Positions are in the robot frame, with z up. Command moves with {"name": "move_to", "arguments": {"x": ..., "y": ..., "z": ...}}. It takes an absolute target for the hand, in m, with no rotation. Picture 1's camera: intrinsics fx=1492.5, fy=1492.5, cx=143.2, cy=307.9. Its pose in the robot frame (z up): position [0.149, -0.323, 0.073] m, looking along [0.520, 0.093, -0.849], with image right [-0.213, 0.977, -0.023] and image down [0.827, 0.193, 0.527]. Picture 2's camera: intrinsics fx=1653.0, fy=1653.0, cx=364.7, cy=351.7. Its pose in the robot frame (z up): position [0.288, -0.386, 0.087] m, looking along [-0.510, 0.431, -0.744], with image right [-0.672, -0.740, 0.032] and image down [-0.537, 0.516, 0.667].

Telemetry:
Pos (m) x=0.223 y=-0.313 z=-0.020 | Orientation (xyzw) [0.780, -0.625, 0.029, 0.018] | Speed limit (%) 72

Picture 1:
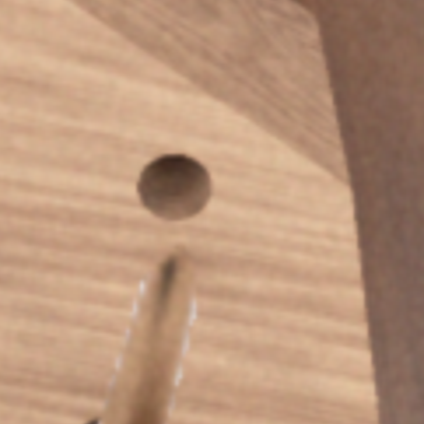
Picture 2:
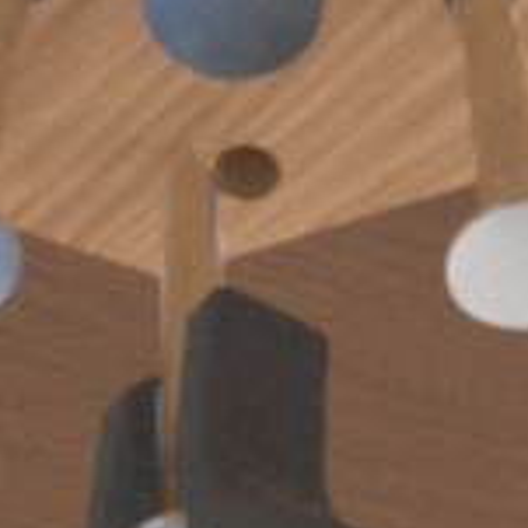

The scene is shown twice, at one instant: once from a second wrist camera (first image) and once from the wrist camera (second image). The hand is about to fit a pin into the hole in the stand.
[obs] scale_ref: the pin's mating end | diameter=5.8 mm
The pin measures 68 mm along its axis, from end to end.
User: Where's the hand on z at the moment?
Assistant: -0.020
